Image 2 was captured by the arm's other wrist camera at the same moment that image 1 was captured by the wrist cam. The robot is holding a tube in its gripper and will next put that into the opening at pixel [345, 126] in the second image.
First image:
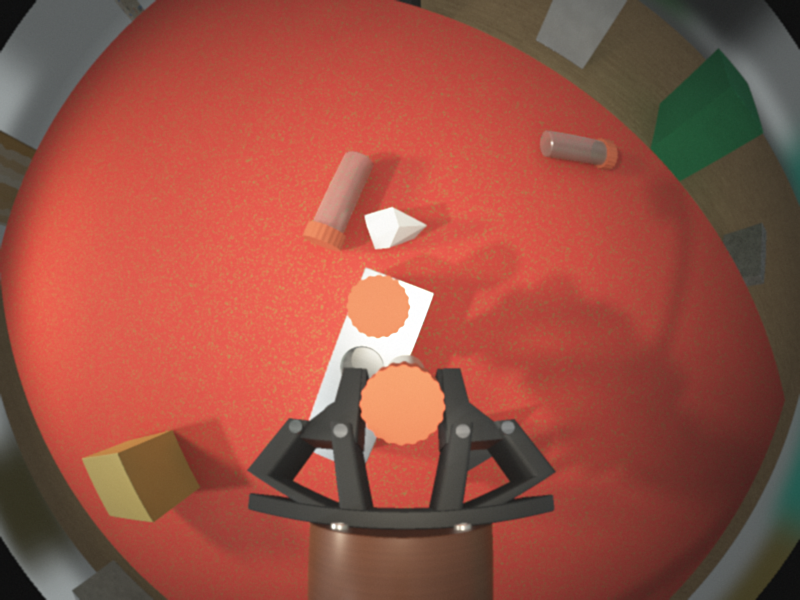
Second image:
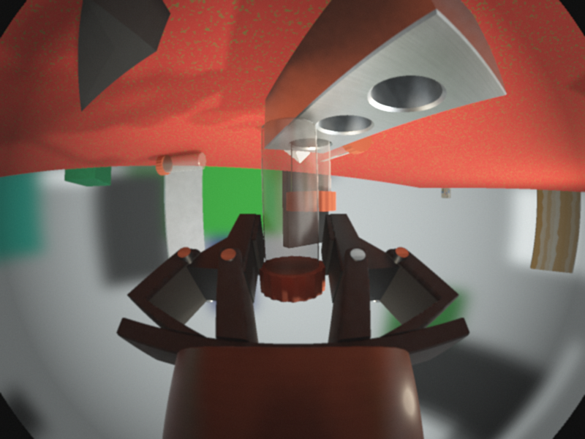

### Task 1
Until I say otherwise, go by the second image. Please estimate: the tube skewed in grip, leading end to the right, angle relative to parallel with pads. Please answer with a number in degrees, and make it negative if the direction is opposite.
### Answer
-1
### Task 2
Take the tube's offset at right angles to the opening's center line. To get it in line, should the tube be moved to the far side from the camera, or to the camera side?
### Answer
To the far side from the camera, 5.5 mm.
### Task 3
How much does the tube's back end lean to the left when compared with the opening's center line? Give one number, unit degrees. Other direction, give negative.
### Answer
-1
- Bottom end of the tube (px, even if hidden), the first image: x=405, y=374
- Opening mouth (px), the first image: x=362, y=368
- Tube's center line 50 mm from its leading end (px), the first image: x=403, y=395
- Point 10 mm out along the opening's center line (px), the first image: x=359, y=371
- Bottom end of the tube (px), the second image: x=288, y=125
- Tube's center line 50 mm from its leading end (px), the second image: x=291, y=252
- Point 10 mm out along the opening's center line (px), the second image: x=346, y=149
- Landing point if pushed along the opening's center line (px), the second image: x=288, y=122
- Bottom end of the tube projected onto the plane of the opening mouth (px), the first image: x=405, y=373
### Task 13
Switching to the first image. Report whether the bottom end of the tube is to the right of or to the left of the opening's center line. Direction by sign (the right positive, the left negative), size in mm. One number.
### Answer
23.3
